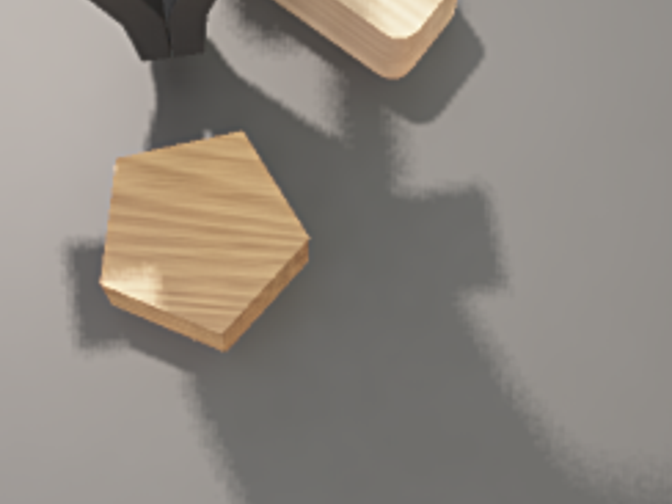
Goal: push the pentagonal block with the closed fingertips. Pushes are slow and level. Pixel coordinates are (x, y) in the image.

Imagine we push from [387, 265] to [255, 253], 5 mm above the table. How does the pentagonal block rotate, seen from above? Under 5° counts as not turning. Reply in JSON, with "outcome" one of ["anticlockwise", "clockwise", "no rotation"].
{"outcome": "no rotation"}
